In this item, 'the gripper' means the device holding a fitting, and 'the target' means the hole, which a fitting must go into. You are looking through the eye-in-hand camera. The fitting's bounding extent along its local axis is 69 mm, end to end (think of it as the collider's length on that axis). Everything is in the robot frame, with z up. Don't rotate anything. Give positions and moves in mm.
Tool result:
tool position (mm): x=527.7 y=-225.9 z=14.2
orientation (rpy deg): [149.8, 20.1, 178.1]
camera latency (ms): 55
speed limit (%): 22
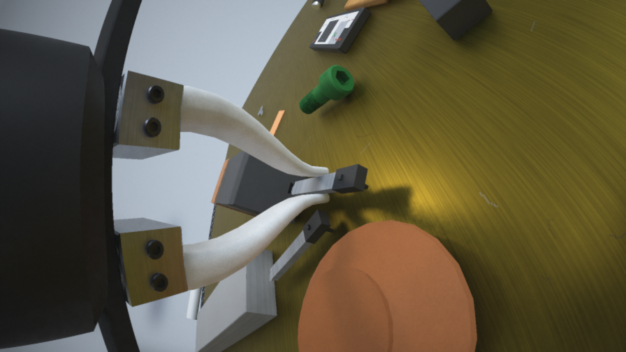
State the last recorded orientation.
[149.8, 20.1, 178.1]

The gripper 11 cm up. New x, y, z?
x=527.7 y=-225.9 z=124.2
